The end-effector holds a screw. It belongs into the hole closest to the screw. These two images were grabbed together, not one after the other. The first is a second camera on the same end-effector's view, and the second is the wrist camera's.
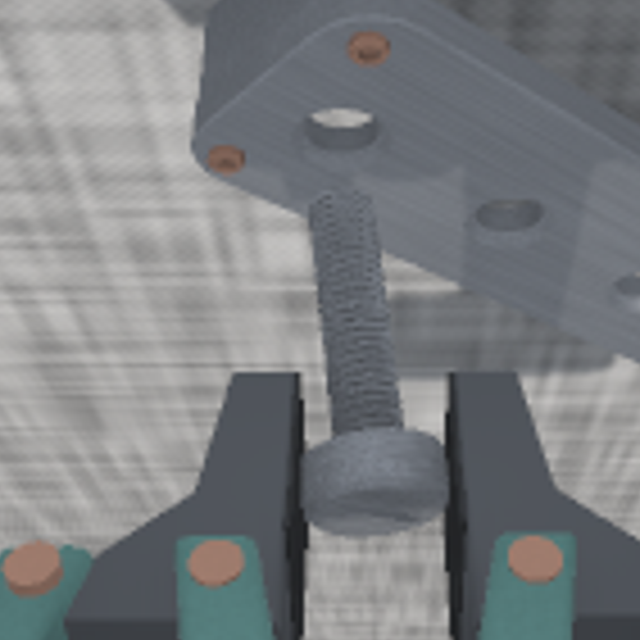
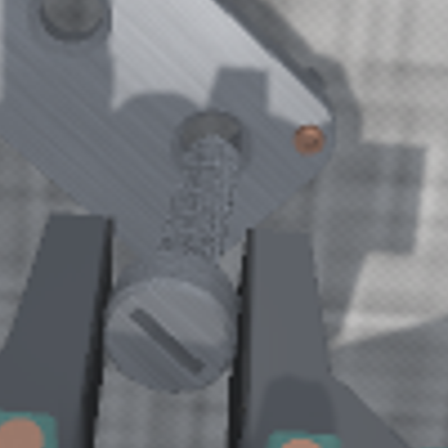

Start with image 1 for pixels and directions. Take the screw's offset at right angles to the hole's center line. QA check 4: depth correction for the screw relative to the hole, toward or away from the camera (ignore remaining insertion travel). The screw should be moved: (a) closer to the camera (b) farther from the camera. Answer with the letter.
a
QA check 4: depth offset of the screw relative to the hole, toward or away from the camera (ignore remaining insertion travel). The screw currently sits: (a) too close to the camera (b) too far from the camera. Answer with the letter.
b
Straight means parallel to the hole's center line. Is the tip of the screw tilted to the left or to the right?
The tip is tilted to the left.
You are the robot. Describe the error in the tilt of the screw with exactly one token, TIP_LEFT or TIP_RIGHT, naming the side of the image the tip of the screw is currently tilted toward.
TIP_LEFT
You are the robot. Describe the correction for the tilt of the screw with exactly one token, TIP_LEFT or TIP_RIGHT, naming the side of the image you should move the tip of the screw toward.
TIP_RIGHT
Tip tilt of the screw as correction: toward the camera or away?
As correction, the tip should be tilted 2° toward the camera.
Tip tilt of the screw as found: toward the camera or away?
As found, the tip is tilted 2° away from the camera.
